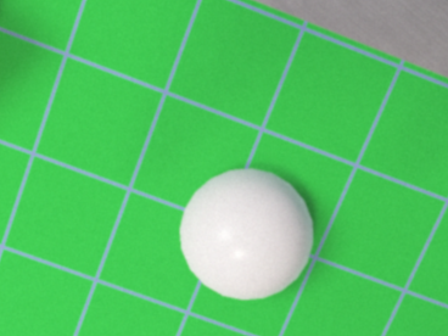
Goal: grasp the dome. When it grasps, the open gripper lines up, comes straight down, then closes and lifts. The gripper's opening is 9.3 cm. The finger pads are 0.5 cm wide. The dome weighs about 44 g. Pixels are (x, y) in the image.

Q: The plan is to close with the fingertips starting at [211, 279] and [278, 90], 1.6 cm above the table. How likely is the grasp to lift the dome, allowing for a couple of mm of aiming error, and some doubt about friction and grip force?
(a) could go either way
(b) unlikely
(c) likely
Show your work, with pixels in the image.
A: Way in: a finger hits the dome at [214, 283].
Answer: b
